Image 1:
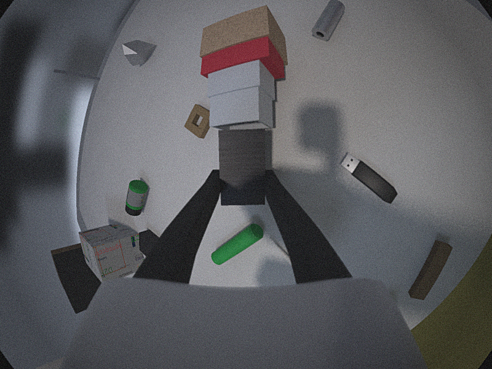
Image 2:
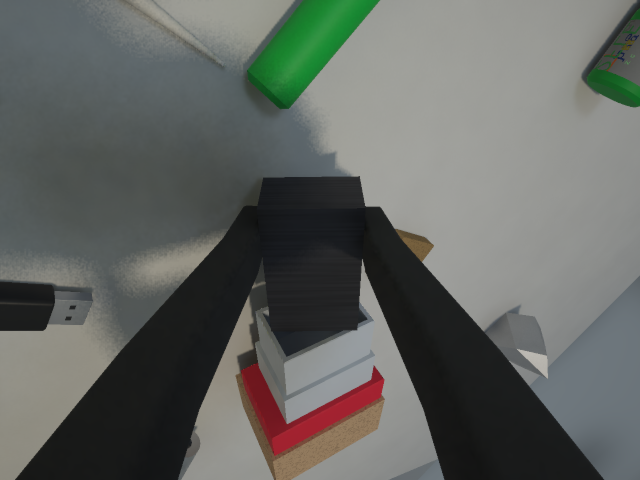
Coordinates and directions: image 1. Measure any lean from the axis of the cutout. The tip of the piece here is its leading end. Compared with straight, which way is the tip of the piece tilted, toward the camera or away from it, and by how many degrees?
Toward the camera, 5°
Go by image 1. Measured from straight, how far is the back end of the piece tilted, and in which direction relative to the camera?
5°, away from the camera
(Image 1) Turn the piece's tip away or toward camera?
away
